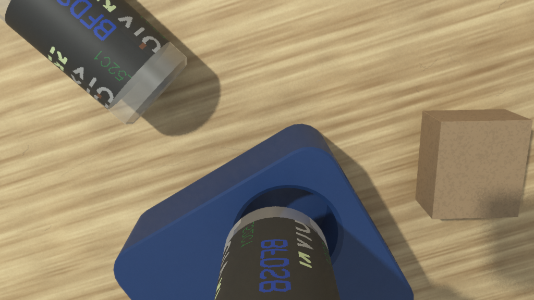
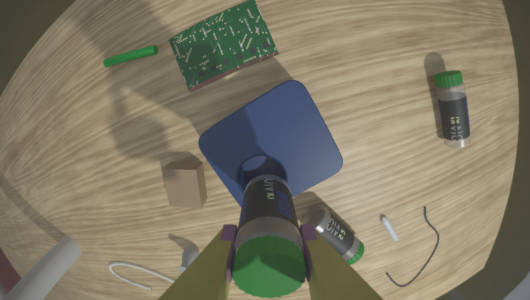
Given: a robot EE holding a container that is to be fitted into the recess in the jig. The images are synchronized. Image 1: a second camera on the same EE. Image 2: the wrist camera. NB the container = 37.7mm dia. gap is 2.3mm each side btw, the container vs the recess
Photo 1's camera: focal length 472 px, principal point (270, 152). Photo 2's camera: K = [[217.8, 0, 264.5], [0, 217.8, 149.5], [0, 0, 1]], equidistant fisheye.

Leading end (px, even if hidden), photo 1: (275, 251)
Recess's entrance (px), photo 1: (287, 237)
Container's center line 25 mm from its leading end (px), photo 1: (276, 289)
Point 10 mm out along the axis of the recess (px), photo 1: (289, 249)
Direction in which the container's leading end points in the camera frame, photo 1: [0.00, -0.29, 0.96]
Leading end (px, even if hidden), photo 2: (267, 194)
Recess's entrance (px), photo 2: (261, 179)
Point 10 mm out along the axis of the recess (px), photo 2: (261, 184)
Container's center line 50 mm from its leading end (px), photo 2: (268, 233)
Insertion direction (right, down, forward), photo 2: [0.03, -0.29, 0.96]
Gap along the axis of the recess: 19.9 mm
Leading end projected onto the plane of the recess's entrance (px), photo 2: (268, 184)
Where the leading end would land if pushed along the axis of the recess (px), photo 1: (273, 227)

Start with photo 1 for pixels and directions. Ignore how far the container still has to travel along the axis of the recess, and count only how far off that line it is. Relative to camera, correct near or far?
Far

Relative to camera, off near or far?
Near

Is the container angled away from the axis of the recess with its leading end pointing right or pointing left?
Right

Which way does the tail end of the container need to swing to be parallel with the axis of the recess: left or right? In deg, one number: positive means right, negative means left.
2

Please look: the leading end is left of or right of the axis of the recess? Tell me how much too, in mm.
Left, 5.2 mm

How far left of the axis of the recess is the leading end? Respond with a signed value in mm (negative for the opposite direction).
5.2

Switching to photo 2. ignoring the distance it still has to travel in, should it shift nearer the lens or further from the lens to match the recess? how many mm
nearer the lens, 4.2 mm
